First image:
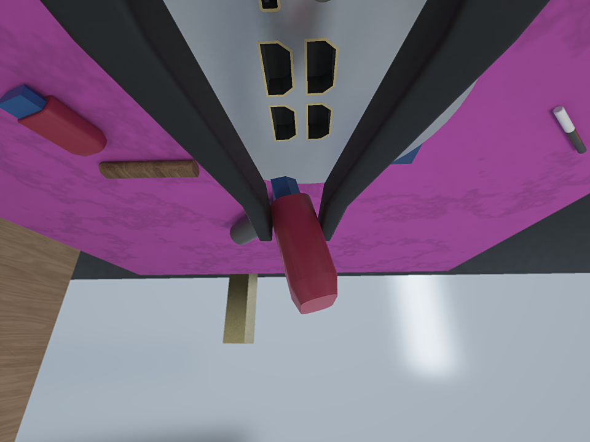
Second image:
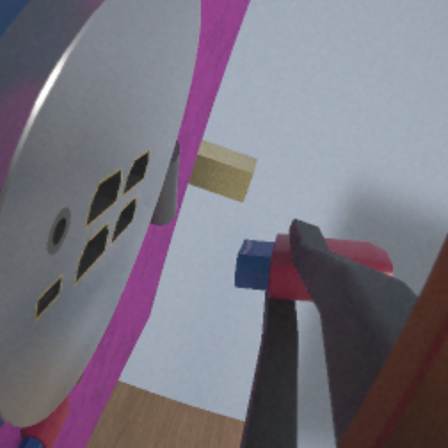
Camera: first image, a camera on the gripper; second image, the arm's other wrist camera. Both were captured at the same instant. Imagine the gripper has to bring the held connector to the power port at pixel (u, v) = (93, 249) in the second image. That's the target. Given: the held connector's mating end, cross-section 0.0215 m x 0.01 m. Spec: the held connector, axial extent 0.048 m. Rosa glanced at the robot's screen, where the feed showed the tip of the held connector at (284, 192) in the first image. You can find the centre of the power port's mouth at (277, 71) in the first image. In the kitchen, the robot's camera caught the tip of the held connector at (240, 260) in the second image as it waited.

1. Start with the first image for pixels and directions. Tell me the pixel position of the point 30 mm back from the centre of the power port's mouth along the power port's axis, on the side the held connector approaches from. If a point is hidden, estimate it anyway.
(275, 128)

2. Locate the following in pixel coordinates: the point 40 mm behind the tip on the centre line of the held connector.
(311, 282)

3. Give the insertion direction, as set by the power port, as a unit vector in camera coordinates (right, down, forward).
[0.00, -0.91, 0.42]

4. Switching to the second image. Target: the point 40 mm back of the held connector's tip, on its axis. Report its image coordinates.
(362, 272)

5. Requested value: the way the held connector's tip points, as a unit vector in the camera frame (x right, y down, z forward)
[-0.99, -0.10, 0.05]

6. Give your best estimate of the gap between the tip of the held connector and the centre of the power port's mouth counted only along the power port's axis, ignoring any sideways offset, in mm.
41 mm

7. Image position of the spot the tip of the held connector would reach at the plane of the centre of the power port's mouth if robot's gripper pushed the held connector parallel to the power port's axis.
(122, 218)

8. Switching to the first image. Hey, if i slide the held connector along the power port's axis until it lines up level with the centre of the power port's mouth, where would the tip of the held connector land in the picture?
(285, 118)

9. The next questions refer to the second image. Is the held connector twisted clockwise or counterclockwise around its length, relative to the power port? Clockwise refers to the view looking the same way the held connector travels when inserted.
Clockwise

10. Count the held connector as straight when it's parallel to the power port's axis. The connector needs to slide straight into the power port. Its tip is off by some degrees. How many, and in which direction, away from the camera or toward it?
10 degrees, away from the camera.

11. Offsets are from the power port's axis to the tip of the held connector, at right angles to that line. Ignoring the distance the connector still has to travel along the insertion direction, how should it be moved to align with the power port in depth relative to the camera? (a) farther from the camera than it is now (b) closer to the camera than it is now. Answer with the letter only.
b

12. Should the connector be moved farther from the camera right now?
No

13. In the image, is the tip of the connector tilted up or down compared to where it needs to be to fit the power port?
down

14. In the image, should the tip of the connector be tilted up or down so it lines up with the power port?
up

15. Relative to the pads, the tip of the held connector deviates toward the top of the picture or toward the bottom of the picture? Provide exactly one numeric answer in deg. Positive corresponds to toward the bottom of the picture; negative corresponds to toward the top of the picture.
+15

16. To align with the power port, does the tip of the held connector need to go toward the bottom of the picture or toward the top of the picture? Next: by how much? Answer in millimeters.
Down, 12 mm

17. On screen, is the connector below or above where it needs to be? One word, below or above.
above
